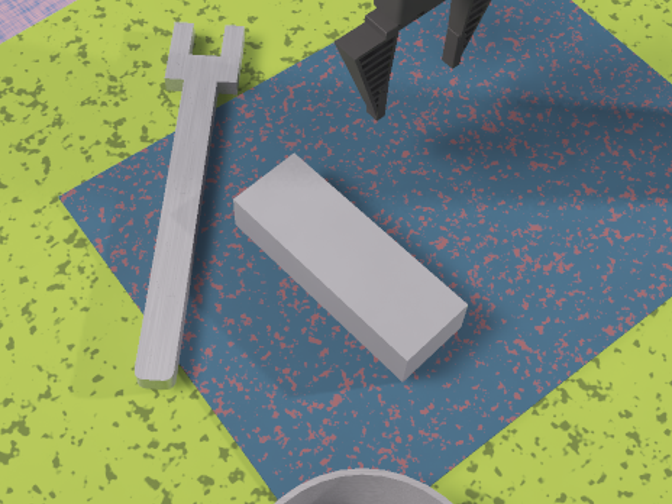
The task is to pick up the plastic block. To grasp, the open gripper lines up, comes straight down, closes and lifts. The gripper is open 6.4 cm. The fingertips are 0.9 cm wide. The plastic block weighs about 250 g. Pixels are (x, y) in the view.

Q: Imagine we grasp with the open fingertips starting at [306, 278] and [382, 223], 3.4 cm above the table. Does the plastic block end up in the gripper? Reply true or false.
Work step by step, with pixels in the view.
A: Way in: clear.
Between the pads: nothing. They close 0.2 cm short of it.
Answer: false
